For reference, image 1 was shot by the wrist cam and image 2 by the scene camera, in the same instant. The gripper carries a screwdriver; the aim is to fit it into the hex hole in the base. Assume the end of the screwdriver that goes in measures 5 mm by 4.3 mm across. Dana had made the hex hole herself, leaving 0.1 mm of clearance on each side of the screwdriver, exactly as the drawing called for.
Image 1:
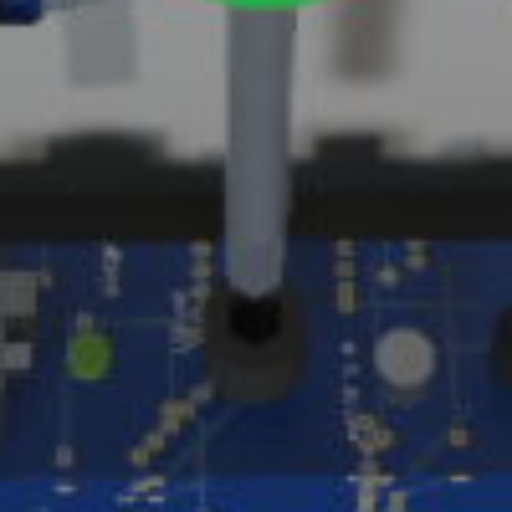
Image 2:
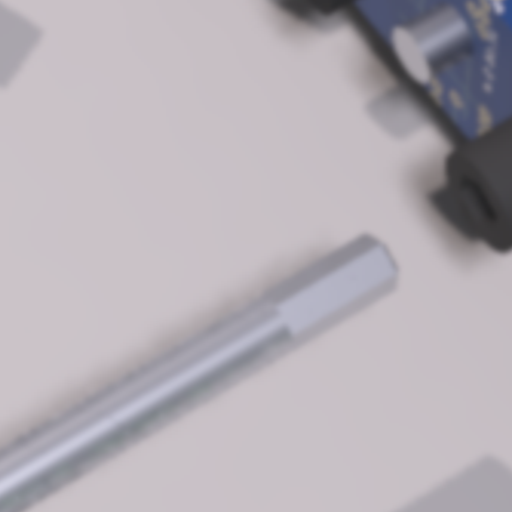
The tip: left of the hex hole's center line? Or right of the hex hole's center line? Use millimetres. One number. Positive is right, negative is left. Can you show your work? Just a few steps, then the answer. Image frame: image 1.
Tip at (255, 270), hex hole at (254, 317)
Gap along the axis ≈ 8.9 mm
Pushed straight in, it lands at (254, 317)
Its miss has a component of 0.1 px left
Scale that way ≈ 11.85 px/mm
Offset = 0.1 / 11.85 = 0.0 mm
Answer: 0.0
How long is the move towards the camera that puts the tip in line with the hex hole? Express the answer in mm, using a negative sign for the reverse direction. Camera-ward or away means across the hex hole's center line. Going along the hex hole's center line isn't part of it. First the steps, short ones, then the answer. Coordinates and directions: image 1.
Image 1: tip at (255, 270), hex hole at (254, 317)
Image 2: tip at (383, 259), hex hole at (477, 203)
Let g be the gap along the axis, d the offset away from image 1's camera, and s the offset to the right in image 1
s ≈ 0.0 mm
In image 1 it looks 3.5 mm out along the axis: 0.4 g + 0.92 d = 3.5
In image 2 it looks 8.3 mm out along the axis: 0.94 g + 0.32 d + 0.14 s = 8.3
Solving: g = 8.8 mm, d = 0.0 mm
Answer: 0.0
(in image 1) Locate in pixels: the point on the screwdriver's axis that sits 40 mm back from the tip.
(261, 17)
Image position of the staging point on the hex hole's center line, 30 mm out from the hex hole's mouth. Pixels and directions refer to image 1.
(258, 146)
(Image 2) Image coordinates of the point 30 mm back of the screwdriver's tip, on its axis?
(52, 455)
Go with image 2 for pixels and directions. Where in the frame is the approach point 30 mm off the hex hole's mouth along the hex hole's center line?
(152, 396)
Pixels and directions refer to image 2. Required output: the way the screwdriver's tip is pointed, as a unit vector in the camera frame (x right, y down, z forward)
[0.83, -0.46, 0.32]
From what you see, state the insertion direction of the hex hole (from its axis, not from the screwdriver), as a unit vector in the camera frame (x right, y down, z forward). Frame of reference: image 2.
[0.83, -0.46, 0.32]
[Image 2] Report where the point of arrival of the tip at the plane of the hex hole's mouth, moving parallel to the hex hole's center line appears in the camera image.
(478, 203)
